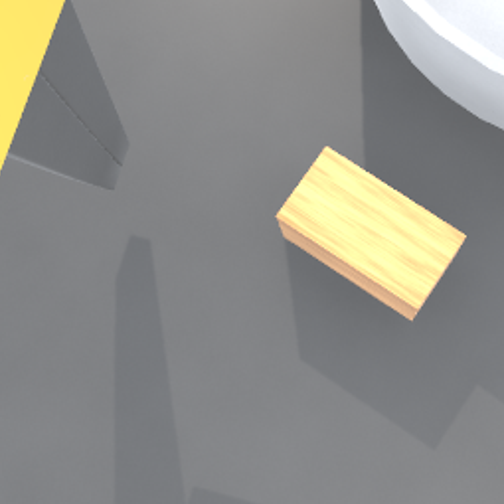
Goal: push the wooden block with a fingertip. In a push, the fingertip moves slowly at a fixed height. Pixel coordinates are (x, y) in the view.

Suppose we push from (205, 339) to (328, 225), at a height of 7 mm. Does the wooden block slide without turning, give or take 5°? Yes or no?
No
